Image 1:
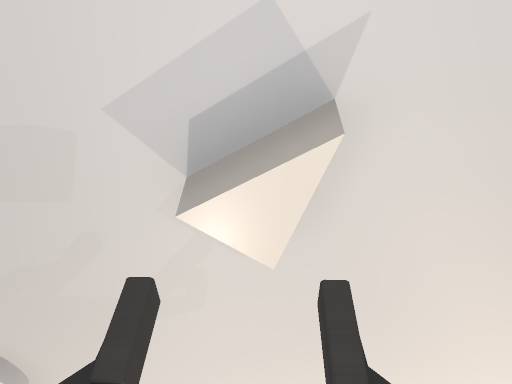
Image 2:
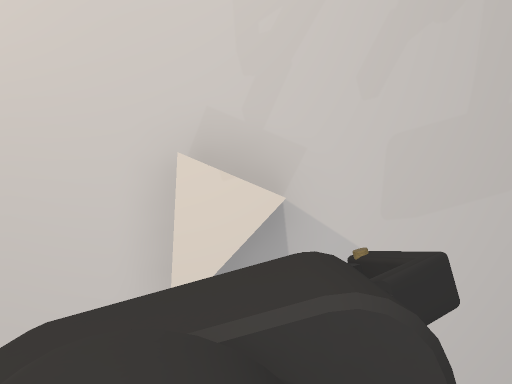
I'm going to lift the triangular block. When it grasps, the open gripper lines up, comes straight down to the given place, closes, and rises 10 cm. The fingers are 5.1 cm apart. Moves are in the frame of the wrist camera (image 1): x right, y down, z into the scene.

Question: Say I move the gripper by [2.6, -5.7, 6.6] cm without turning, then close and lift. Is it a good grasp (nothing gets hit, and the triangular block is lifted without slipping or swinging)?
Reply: Yes

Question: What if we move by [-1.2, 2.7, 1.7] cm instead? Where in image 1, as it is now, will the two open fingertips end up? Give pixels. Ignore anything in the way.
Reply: [135, 352] and [276, 355]

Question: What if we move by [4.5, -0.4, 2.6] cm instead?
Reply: [291, 261] and [426, 263]

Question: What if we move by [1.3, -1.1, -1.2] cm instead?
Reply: [193, 262] and [372, 264]

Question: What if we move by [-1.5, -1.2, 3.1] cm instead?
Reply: [139, 240] and [266, 241]
